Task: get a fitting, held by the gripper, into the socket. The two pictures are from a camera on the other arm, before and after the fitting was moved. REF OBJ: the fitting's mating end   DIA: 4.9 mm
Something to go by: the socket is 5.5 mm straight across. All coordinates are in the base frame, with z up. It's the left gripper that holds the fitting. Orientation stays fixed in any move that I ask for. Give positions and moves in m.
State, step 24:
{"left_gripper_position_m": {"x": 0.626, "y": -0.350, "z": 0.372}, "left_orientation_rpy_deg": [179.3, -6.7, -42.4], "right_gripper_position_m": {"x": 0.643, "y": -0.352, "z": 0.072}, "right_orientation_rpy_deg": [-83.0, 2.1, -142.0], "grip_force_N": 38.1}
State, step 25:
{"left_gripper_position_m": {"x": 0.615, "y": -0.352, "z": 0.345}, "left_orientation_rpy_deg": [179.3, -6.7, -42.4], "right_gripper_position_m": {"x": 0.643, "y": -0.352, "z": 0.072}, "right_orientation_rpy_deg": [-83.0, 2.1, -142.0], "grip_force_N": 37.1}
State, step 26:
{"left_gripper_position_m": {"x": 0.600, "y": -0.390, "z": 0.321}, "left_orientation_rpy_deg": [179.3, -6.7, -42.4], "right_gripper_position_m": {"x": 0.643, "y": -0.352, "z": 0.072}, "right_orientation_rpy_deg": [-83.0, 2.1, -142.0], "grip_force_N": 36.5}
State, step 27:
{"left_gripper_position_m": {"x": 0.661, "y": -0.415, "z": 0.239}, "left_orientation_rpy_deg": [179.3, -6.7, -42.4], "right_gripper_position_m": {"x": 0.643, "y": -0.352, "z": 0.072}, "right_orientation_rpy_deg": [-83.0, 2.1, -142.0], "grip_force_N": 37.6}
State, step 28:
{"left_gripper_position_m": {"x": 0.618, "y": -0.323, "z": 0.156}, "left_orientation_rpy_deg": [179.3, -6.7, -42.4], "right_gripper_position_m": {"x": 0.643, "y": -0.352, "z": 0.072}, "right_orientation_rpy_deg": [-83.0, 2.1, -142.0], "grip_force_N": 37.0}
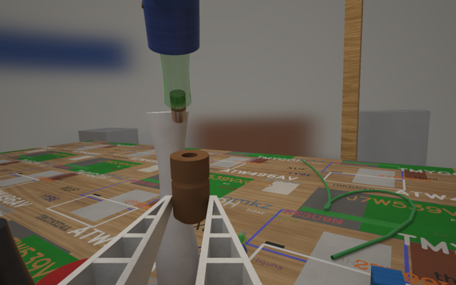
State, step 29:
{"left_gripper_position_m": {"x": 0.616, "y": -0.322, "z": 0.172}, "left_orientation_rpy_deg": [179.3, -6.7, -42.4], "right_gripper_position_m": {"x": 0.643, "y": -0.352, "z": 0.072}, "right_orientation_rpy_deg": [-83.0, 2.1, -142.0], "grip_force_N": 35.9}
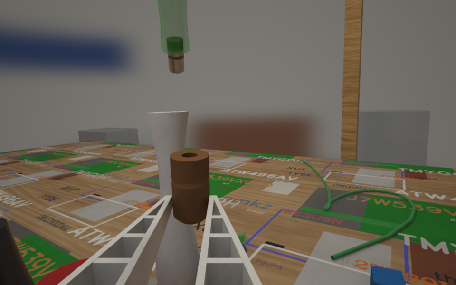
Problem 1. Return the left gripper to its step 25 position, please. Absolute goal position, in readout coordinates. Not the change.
{"x": 0.615, "y": -0.352, "z": 0.345}
